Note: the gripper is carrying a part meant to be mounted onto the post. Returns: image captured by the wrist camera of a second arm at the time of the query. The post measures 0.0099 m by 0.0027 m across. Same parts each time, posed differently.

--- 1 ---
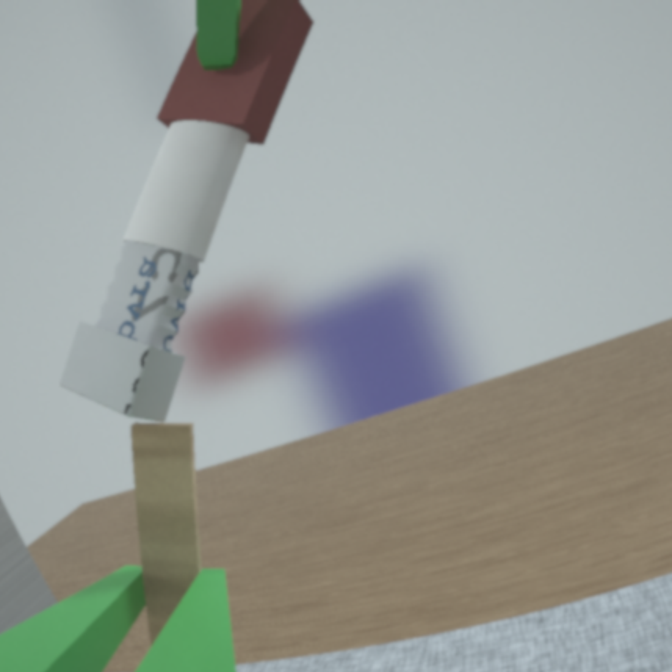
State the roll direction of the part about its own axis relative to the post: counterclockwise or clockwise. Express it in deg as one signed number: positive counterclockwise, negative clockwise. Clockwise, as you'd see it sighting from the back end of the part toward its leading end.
-25.3
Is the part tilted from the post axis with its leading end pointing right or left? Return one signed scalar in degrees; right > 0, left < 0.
-20.1
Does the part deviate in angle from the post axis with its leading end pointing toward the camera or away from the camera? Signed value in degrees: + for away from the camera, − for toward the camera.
-1.6
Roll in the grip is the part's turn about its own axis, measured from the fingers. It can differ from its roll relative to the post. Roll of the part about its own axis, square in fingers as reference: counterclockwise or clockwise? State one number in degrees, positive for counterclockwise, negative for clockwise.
-27.4
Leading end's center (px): (110, 403)

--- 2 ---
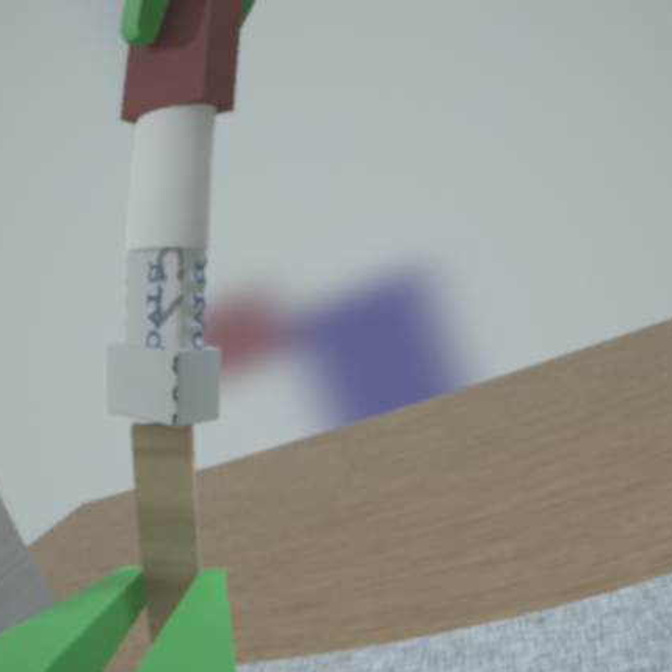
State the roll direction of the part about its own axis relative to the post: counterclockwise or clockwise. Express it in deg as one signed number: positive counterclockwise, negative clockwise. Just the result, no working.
-32.5
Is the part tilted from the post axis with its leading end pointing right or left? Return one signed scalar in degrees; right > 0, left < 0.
-2.8
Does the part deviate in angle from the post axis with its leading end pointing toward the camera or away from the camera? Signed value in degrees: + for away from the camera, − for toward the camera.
0.9
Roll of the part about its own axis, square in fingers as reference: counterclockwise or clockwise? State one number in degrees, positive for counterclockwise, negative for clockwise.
12.7
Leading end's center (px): (161, 415)

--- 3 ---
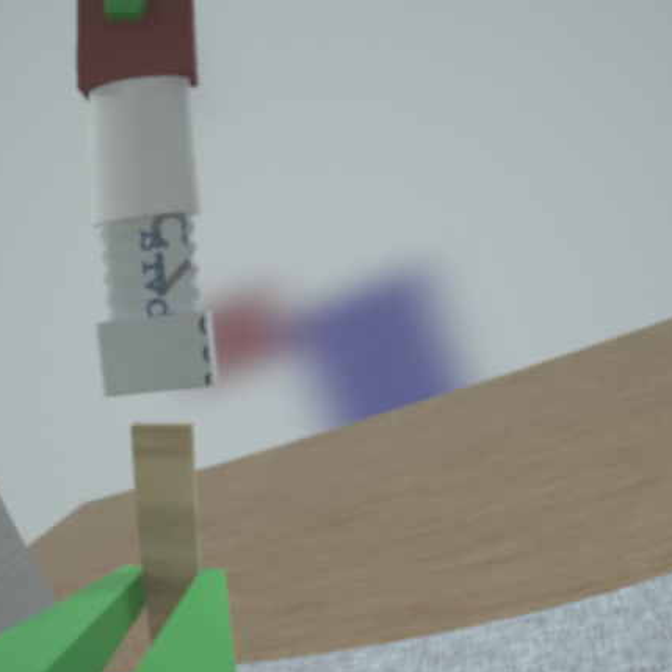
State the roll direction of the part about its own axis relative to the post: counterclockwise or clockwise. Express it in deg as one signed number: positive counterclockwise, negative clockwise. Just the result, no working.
4.5
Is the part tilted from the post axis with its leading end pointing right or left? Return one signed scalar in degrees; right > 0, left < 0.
4.8
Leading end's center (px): (162, 387)

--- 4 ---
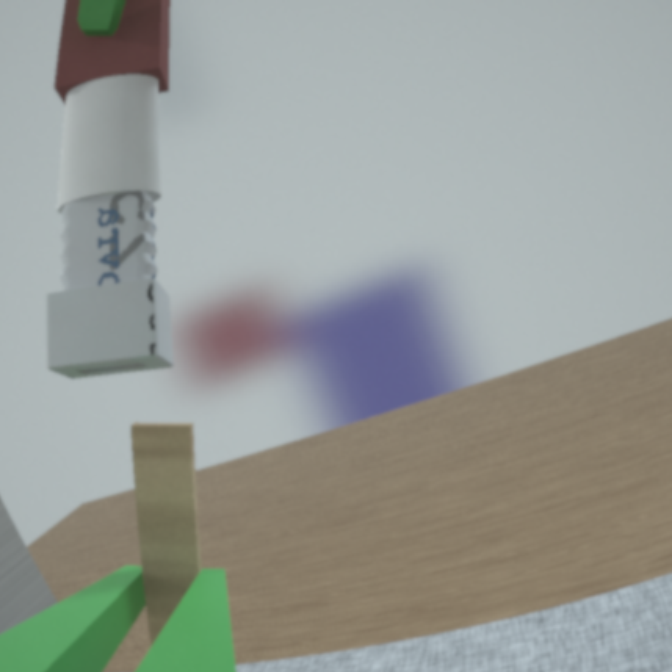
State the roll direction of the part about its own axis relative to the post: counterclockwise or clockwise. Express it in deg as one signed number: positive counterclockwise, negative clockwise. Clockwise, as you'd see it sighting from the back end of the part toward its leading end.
0.0
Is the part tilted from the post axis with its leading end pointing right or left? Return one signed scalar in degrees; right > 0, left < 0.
1.2
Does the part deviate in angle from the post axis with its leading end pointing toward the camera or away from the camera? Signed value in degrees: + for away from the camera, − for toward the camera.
-15.5
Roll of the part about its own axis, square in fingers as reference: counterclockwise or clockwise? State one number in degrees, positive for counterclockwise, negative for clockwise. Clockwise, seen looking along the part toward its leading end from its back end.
0.7
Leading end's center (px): (111, 368)

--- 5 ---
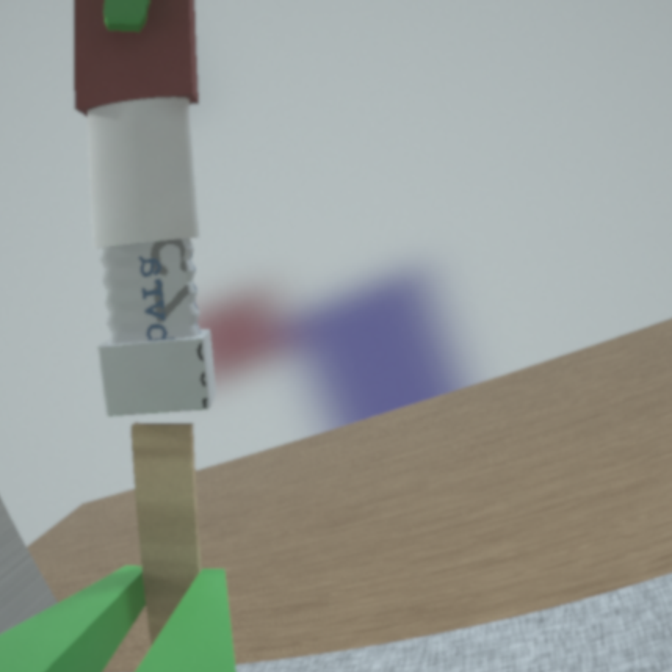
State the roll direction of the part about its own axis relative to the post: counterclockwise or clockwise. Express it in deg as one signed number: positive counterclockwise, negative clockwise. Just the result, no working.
2.4
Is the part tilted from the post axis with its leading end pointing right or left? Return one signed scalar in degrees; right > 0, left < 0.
4.7
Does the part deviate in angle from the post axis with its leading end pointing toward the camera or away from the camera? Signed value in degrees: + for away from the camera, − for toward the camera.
5.3
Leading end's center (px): (162, 405)

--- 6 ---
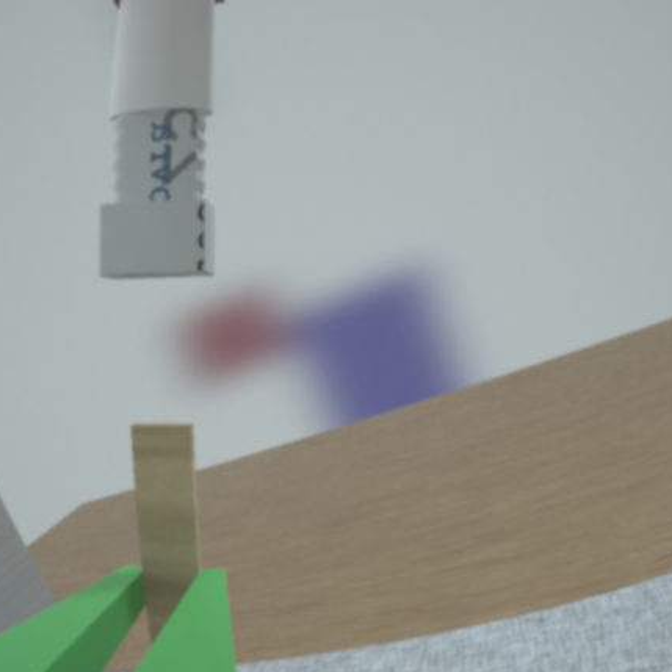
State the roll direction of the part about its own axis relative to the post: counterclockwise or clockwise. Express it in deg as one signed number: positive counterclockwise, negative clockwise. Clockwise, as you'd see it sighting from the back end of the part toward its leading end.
0.0
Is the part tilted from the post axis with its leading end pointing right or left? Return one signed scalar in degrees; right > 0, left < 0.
0.0
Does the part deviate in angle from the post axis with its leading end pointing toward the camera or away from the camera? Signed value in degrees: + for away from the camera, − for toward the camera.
0.0
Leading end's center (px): (157, 276)
